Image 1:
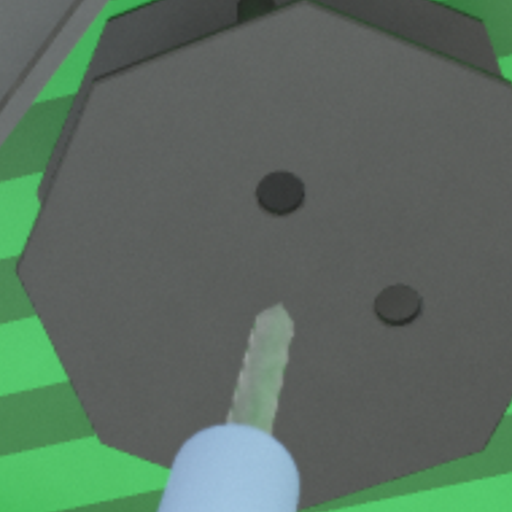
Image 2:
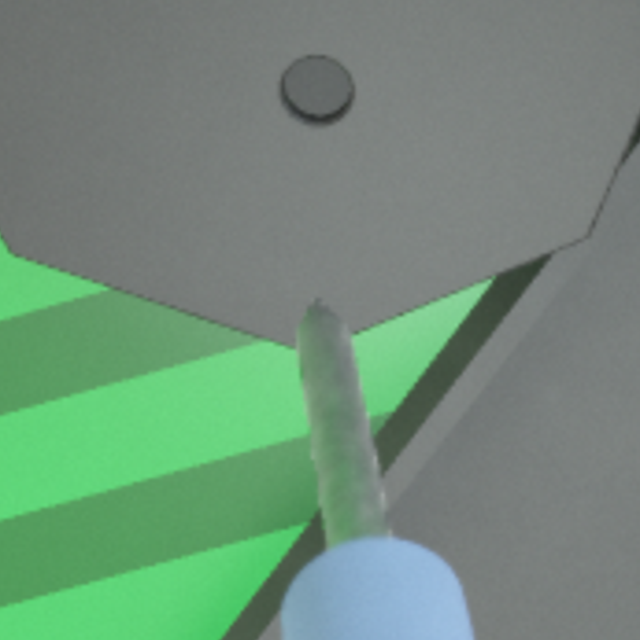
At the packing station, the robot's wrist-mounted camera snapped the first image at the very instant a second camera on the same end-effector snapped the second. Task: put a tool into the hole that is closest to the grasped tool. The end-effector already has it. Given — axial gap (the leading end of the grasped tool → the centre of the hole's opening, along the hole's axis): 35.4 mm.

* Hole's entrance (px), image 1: (280, 195)
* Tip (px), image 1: (279, 305)
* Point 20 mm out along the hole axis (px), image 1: (286, 267)
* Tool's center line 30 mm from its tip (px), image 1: (244, 443)
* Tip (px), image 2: (316, 301)
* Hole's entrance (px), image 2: (317, 91)
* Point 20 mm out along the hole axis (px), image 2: (305, 178)
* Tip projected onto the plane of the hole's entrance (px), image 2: (334, 126)
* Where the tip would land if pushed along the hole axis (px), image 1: (270, 170)
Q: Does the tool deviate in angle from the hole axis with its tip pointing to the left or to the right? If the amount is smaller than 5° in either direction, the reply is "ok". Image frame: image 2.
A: Left
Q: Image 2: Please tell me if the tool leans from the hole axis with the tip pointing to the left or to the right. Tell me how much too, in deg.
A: Left, 7.5°
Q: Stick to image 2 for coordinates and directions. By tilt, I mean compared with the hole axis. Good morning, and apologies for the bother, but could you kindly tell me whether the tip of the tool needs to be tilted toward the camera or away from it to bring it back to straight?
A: Away
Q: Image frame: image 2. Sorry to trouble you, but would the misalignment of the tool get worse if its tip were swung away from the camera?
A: No
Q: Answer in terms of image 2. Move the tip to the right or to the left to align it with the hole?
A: Left
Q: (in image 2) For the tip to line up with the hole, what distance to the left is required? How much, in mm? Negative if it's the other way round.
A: 1.7
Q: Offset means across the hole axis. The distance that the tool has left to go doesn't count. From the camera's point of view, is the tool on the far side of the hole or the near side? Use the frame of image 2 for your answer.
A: The far side
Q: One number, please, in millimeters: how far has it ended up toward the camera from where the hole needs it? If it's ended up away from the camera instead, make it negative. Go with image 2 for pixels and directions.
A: -2.8 mm
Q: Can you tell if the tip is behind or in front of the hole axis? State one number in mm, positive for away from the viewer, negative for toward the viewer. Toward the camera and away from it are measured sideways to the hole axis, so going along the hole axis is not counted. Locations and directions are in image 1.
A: -3.1
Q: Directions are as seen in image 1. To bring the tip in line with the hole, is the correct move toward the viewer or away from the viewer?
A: Away
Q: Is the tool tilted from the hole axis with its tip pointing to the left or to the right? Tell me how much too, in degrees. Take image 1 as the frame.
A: Right, 6.5°
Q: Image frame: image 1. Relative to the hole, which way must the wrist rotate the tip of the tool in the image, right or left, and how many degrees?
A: Left, 6.5 degrees
